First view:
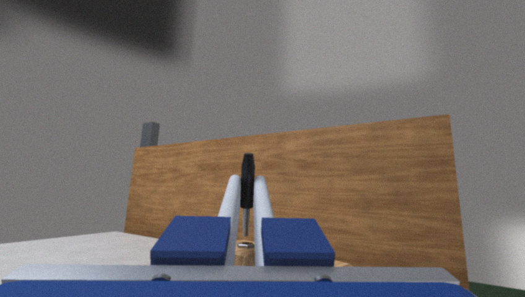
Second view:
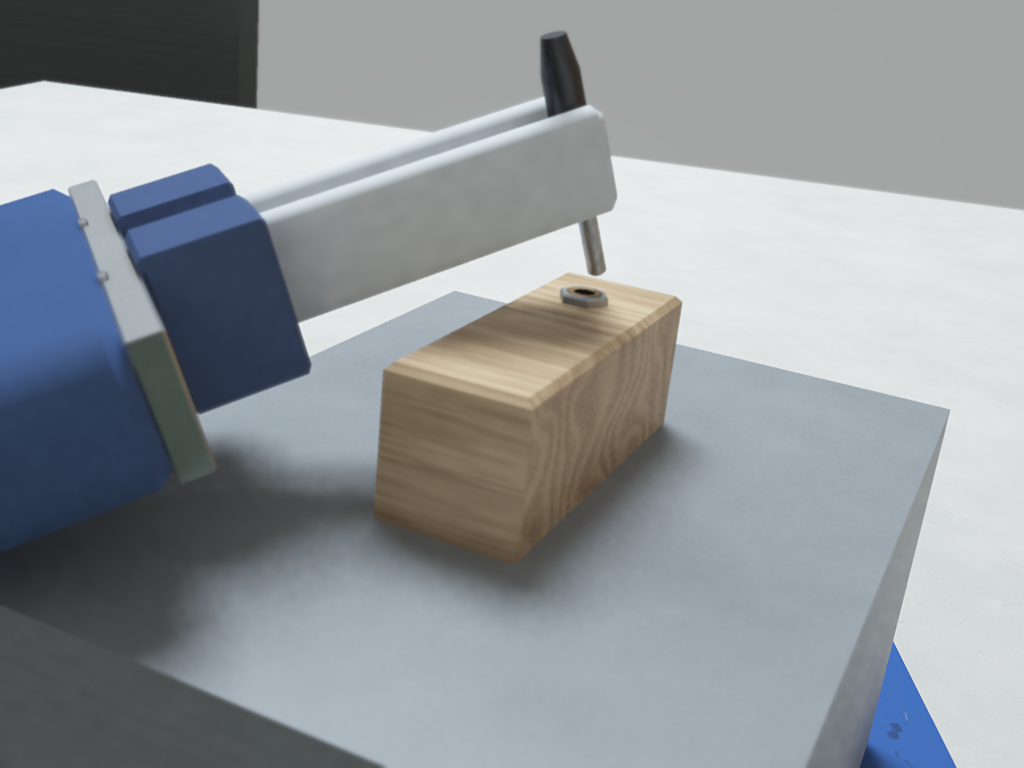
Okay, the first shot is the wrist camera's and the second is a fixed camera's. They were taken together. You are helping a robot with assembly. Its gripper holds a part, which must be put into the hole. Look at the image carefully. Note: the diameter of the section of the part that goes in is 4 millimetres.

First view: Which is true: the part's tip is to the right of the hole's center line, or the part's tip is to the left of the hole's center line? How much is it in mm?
0.3 mm left
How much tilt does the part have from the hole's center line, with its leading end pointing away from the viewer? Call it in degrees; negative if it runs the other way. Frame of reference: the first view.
19
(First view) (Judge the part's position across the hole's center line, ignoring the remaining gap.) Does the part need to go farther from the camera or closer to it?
Closer to the camera, by 2.6 mm.
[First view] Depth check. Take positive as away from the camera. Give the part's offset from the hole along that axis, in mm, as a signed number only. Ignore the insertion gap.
+2.6
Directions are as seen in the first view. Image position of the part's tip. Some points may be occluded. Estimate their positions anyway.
[245, 235]
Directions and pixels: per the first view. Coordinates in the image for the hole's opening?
[245, 243]
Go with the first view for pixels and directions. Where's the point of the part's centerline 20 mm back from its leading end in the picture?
[246, 203]
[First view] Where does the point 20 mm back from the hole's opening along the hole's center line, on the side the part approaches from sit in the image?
[247, 207]
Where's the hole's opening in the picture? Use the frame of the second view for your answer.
[584, 292]
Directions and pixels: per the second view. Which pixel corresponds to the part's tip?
[597, 273]
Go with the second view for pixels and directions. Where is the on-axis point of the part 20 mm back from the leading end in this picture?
[580, 181]
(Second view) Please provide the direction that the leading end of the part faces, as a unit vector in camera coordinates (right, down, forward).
[0.20, 0.86, 0.46]
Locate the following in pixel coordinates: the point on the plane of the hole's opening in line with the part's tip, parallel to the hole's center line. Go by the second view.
[595, 291]
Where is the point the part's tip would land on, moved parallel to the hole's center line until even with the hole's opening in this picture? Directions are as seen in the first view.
[245, 242]
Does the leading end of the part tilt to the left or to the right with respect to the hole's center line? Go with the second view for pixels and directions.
right
